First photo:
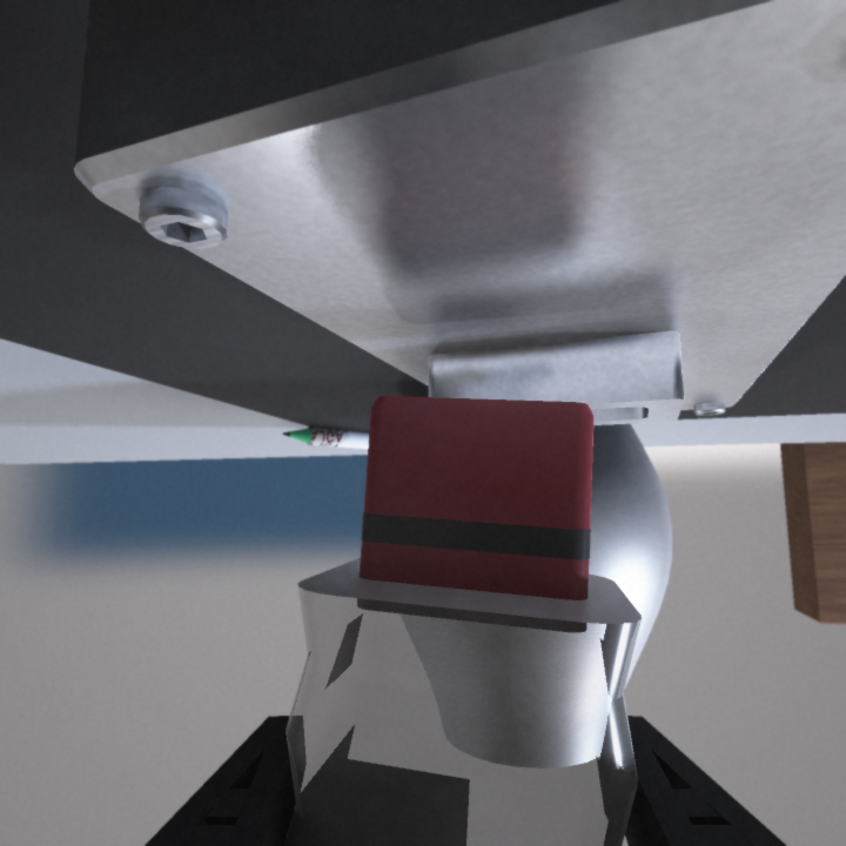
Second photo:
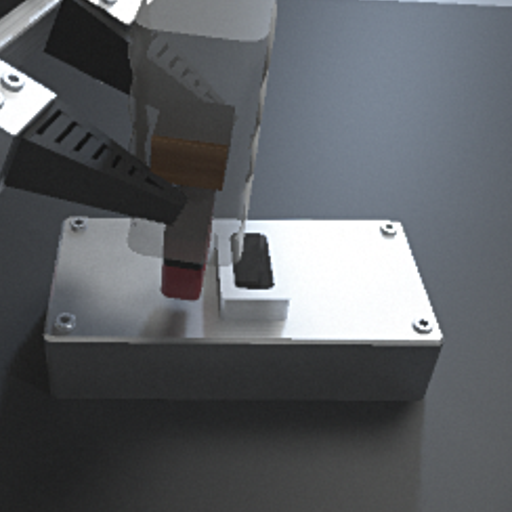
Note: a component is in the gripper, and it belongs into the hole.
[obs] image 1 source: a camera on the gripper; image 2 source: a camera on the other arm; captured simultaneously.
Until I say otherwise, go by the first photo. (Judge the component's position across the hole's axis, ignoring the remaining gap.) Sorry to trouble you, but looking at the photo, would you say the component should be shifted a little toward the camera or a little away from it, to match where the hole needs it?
away
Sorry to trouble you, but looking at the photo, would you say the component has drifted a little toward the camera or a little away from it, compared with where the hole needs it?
toward
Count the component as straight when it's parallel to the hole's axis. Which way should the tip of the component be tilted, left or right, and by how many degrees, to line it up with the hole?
Left, 4 degrees
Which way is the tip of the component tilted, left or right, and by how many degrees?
Right, 4 degrees
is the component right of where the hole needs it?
no
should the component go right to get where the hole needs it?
yes
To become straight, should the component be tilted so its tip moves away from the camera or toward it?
It should be tilted so its tip moves away from the camera.
